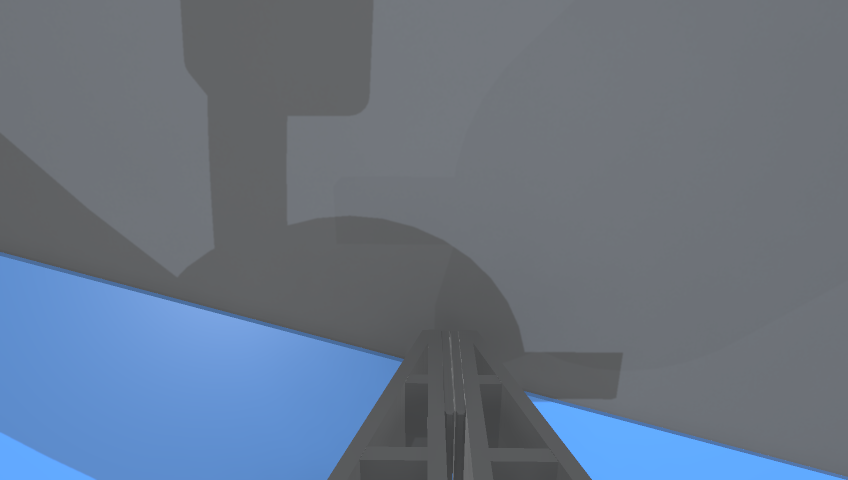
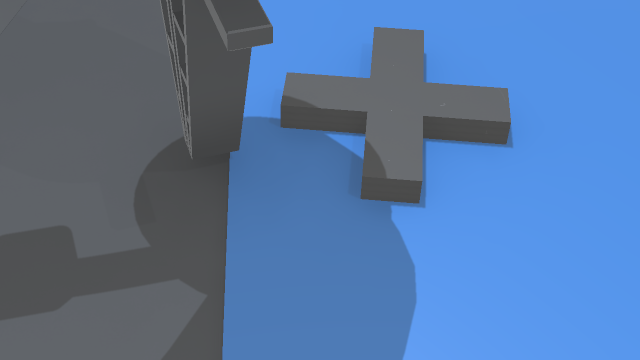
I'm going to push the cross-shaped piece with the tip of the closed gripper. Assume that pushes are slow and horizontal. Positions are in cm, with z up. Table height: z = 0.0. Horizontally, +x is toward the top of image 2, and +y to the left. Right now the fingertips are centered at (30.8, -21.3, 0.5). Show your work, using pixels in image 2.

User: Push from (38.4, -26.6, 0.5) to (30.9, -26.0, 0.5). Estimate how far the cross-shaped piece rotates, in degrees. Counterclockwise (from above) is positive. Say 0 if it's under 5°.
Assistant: Center of mass: (394, 107)
Path: (355, 26) to (343, 145)
Looking along the push, its line passes 1.8 cm right of the center of mass.
Pushing on the right turns it counterclockwise.
Answer: 33
